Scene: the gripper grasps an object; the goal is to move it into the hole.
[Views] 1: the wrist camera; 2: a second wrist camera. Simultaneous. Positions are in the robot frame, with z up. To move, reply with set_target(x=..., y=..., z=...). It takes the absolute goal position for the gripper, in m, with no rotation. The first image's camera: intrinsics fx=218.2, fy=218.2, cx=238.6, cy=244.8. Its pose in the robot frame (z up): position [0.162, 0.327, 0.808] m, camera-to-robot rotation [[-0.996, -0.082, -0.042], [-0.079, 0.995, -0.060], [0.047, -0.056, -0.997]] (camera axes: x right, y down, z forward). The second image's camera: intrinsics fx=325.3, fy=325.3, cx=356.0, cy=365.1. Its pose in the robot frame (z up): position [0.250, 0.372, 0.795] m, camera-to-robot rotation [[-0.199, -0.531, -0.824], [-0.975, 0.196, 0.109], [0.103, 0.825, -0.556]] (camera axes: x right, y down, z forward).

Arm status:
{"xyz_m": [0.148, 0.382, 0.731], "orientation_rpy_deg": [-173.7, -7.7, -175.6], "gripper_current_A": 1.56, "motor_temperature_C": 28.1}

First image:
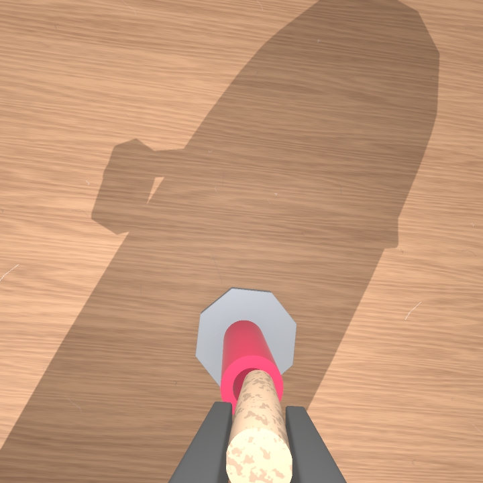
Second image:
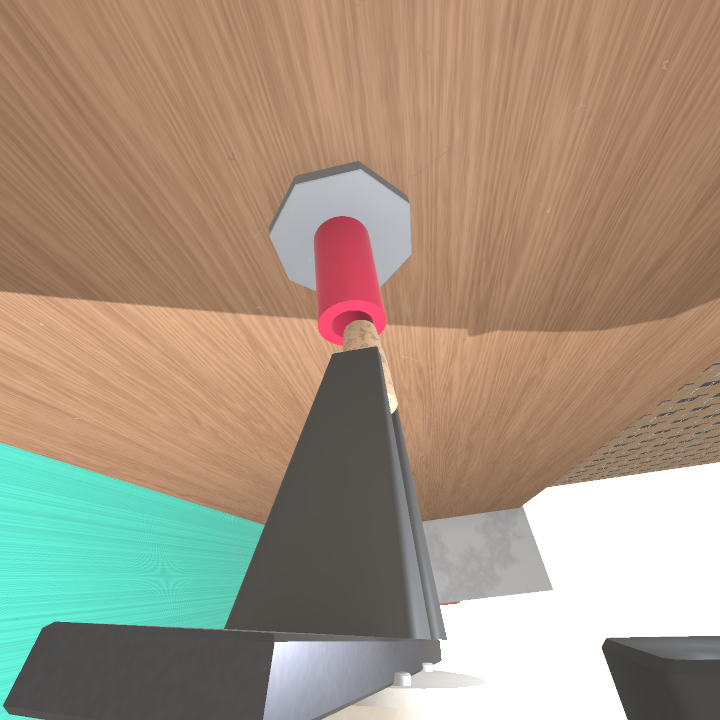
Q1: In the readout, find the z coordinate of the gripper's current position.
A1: 0.731 m

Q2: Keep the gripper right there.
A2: set_target(x=0.148, y=0.382, z=0.731)
